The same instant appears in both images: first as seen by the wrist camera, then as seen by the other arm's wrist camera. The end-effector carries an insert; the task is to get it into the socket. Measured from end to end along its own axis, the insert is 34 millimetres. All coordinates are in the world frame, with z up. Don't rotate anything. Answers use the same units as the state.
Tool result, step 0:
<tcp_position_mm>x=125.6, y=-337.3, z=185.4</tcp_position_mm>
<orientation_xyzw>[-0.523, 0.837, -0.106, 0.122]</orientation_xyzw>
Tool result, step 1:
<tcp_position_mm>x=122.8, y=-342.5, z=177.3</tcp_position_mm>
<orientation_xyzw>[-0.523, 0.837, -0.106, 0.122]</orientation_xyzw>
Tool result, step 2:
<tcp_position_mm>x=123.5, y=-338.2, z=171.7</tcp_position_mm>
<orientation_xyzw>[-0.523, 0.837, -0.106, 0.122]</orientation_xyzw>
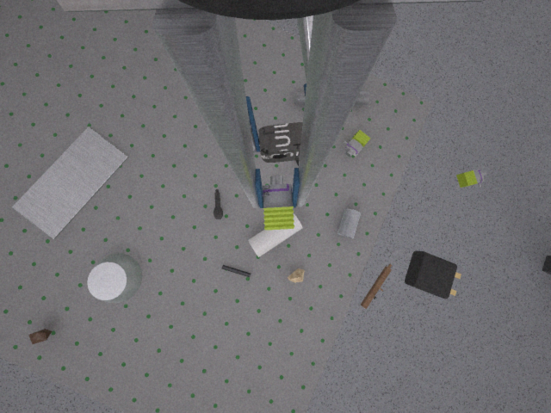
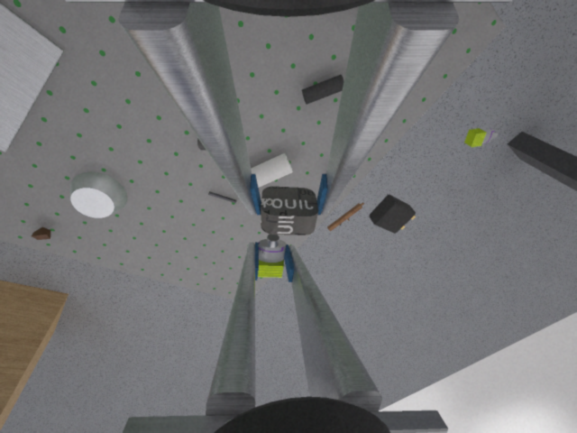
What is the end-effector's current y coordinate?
-338.2 mm

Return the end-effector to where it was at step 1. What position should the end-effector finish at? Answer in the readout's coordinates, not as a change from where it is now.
x=122.8, y=-342.5, z=177.3

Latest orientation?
[-0.523, 0.837, -0.106, 0.122]
